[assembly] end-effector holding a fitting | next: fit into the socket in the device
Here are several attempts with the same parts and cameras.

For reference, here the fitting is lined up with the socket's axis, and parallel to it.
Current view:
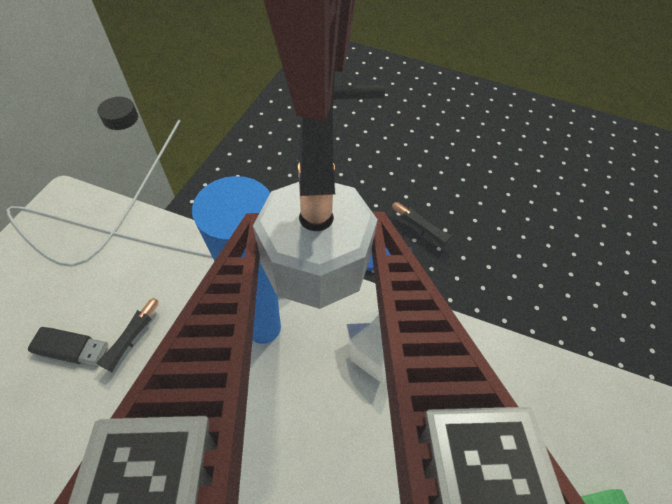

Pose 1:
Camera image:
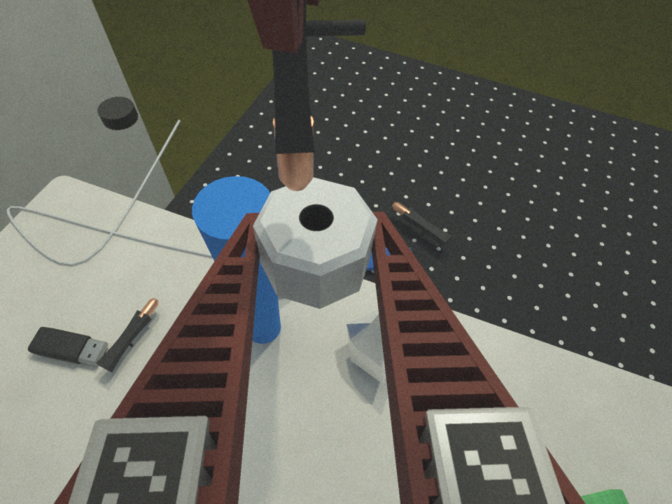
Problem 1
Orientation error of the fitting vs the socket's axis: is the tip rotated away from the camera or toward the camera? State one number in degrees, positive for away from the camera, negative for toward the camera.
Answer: 0

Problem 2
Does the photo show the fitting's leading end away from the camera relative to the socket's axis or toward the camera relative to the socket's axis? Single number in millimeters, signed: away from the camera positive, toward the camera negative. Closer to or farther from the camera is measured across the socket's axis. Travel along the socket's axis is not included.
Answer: +0.9

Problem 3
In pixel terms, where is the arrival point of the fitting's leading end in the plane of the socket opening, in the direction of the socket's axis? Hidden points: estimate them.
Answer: (298, 214)

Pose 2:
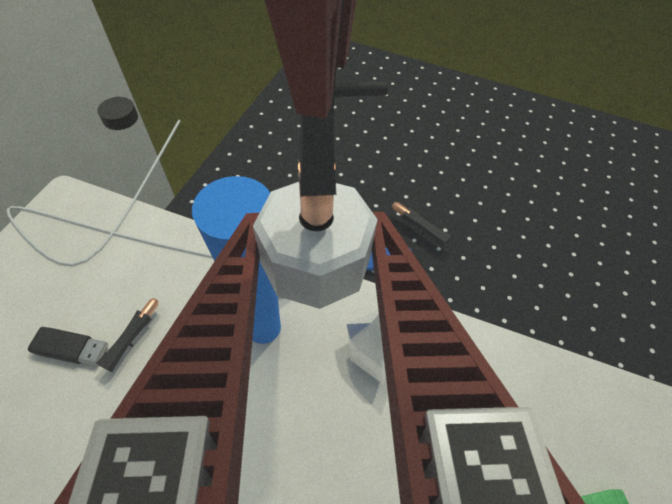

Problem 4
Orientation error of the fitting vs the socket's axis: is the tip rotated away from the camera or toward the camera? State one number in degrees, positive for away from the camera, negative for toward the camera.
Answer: 0

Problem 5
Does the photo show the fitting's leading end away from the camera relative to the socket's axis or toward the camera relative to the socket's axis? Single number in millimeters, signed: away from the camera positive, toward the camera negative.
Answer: -1.5

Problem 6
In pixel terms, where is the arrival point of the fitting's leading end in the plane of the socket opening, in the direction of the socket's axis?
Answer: (316, 223)

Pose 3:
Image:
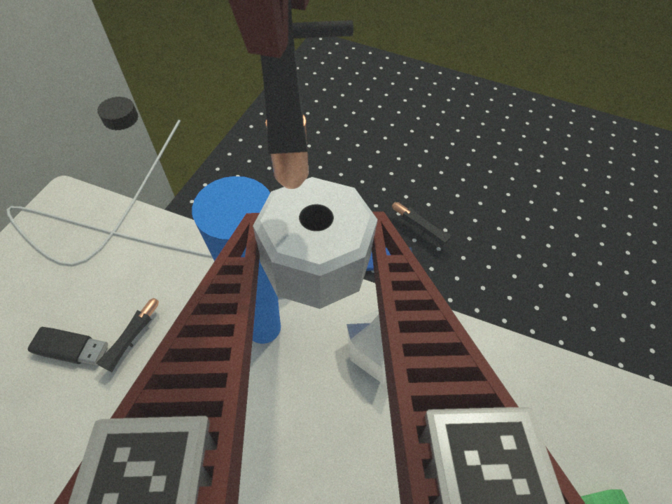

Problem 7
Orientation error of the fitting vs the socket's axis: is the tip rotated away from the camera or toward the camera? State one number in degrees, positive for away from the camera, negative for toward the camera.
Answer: +2

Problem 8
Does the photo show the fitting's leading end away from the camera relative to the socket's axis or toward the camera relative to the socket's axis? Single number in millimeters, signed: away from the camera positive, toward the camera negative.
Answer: +1.9

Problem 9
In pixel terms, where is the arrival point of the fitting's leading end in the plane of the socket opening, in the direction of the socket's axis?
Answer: (294, 211)

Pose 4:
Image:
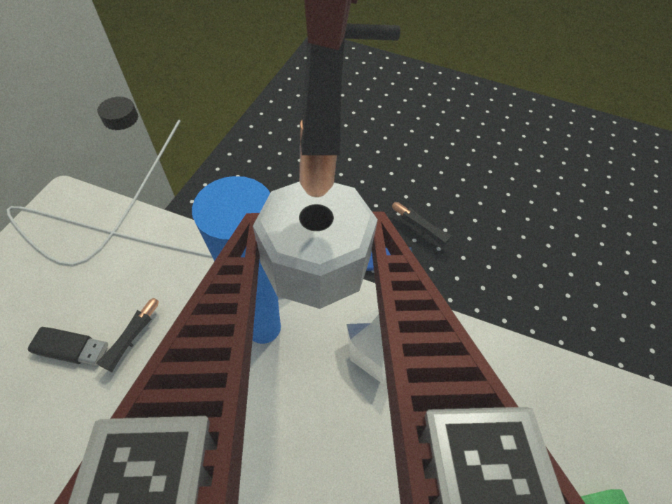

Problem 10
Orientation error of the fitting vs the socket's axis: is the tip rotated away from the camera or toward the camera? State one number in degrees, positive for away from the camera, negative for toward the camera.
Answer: -5

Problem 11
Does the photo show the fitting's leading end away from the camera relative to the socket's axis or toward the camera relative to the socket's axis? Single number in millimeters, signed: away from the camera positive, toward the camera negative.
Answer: 0.0

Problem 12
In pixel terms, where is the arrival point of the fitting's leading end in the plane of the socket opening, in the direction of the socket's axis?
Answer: (316, 217)

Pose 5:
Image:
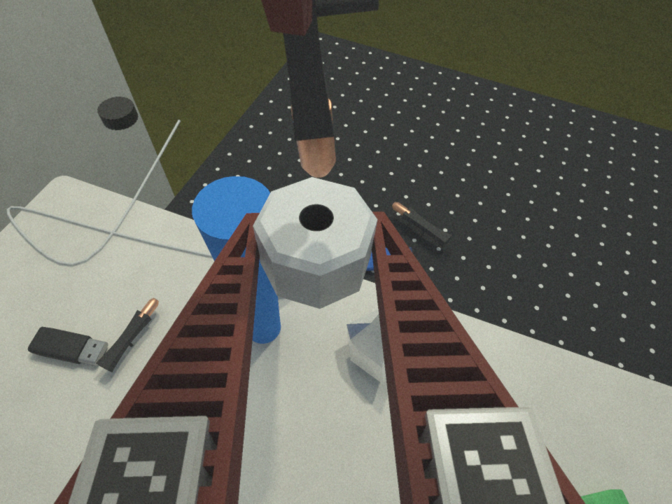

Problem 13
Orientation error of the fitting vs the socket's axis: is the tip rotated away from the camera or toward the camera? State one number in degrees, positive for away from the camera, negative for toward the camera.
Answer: +2

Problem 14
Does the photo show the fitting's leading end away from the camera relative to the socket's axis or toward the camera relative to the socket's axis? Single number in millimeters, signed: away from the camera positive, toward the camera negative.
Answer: +2.1

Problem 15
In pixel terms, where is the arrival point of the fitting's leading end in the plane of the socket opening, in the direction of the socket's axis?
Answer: (318, 209)

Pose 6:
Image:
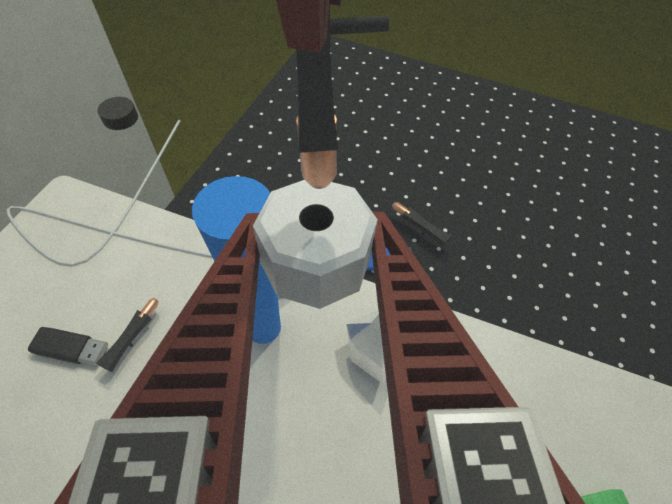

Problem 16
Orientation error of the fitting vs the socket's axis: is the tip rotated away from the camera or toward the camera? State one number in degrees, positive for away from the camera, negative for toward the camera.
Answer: +1

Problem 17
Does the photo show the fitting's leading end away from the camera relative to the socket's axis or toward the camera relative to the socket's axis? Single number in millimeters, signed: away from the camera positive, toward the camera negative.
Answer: +1.3

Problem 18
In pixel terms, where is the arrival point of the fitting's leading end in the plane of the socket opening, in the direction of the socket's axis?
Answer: (319, 212)
